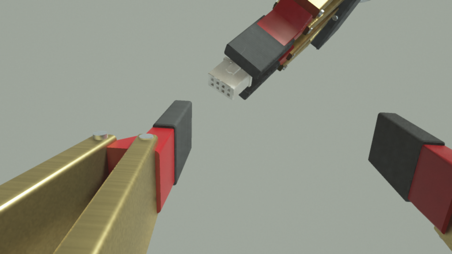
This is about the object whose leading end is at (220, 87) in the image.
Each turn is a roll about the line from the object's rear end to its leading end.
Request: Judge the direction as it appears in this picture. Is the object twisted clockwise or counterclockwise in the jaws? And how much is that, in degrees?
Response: counterclockwise, 14.0 degrees
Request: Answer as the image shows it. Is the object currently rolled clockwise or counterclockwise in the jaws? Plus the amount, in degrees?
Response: counterclockwise, 14.0 degrees
